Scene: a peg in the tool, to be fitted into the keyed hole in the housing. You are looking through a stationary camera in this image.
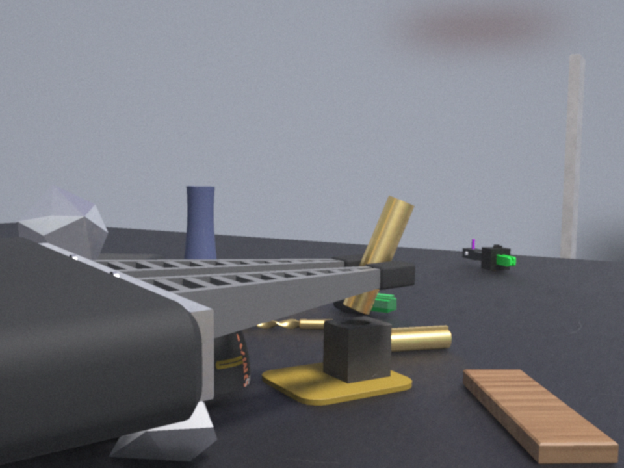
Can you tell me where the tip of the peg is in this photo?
(357, 309)
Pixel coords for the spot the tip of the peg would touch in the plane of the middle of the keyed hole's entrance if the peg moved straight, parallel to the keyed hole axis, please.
(357, 325)
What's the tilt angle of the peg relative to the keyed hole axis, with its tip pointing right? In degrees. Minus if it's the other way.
-21
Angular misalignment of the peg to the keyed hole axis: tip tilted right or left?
Left
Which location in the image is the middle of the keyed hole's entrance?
(357, 322)
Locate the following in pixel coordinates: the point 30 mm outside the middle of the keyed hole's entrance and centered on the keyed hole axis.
(359, 243)
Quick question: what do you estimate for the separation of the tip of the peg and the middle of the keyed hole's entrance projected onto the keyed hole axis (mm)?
6.1 mm
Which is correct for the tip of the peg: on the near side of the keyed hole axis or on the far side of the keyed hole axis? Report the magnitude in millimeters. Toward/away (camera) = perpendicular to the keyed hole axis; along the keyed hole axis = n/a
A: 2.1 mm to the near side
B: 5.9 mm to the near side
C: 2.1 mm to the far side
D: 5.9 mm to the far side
B
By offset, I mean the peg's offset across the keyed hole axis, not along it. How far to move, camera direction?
5.9 mm away from the camera.
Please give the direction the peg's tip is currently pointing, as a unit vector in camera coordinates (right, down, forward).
[-0.38, 0.92, 0.06]
